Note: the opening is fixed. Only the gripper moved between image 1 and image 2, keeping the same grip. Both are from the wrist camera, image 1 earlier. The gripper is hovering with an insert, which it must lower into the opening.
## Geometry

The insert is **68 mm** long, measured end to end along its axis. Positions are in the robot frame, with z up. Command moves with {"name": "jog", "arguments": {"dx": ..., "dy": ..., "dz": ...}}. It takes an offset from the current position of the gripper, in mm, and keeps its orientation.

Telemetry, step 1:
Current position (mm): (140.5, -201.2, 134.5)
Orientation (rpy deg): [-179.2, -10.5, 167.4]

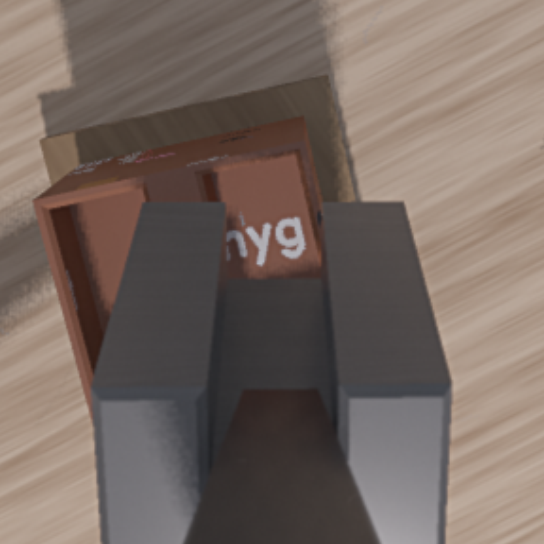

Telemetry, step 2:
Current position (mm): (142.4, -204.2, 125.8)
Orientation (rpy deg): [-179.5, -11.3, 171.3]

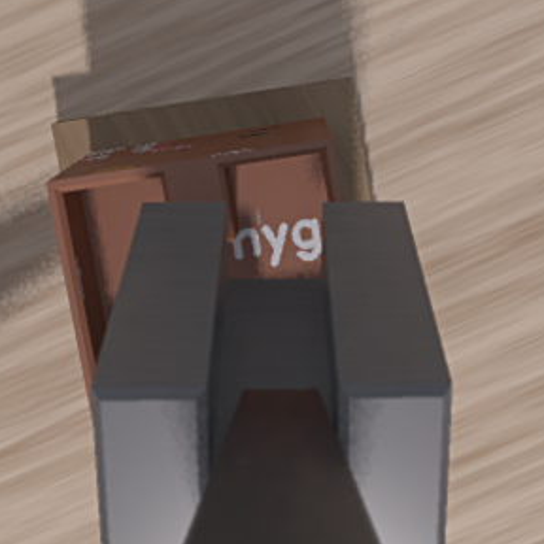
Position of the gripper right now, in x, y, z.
(142.4, -204.2, 125.8)

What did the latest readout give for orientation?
[-179.5, -11.3, 171.3]

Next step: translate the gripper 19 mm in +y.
{"name": "jog", "arguments": {"dx": 0.0, "dy": 19.0, "dz": 0.0}}
